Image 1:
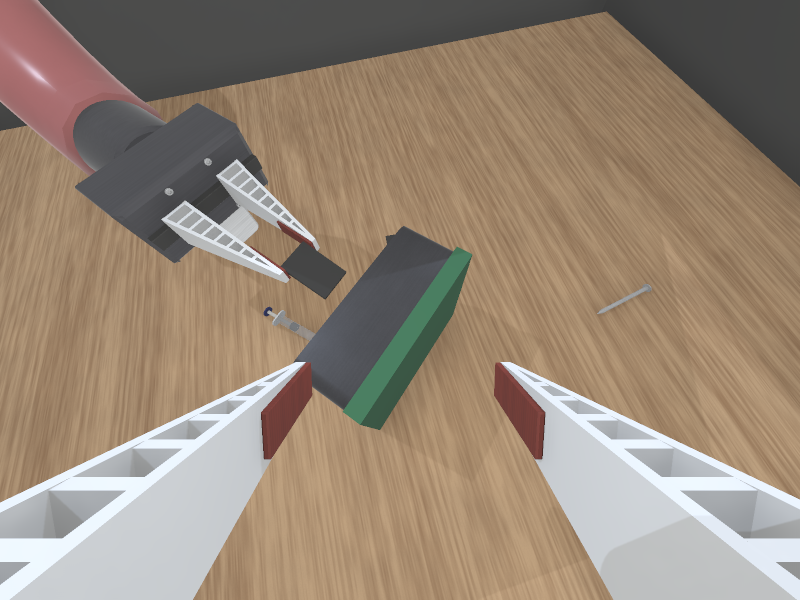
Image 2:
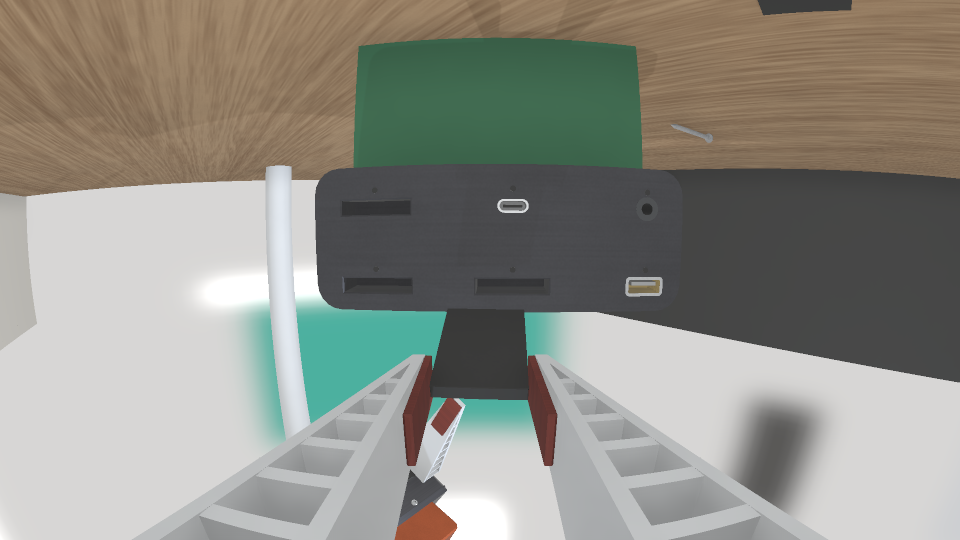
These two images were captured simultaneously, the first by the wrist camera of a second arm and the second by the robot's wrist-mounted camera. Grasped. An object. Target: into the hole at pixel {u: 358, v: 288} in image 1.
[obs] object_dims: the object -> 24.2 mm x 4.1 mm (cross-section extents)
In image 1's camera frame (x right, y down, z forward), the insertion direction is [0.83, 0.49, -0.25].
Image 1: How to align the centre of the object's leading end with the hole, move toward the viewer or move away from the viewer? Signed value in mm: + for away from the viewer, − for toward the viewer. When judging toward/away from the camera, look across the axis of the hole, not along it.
9
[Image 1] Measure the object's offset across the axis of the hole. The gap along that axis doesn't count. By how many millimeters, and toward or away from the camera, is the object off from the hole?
9 mm toward the camera.
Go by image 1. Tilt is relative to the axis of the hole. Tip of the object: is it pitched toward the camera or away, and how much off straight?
Away, 18°
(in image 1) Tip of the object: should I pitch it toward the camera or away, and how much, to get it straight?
Toward, 18°
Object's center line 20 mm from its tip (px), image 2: (482, 352)
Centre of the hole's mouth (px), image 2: (512, 286)
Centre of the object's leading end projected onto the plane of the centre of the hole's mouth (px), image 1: (349, 293)
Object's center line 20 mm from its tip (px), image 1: (312, 268)
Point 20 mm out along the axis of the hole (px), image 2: (515, 298)
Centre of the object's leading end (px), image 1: (336, 285)
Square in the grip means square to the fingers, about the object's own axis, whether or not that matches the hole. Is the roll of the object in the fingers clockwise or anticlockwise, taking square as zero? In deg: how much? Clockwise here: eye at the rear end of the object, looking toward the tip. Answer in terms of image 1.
1° anticlockwise
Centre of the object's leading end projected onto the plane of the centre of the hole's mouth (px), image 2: (486, 306)
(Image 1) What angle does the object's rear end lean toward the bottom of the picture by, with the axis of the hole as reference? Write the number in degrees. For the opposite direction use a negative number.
-4
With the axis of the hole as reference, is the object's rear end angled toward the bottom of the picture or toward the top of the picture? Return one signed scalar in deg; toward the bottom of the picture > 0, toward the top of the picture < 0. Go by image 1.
-4
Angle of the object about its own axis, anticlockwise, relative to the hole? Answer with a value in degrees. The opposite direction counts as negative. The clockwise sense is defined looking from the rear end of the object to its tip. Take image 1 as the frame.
0
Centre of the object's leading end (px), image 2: (485, 314)
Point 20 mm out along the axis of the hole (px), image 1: (336, 275)
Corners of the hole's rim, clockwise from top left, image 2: (475, 279), (549, 279), (548, 294), (475, 293)
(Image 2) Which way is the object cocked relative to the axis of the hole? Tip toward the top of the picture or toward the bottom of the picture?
Up
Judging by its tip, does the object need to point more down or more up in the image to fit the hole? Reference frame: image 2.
down
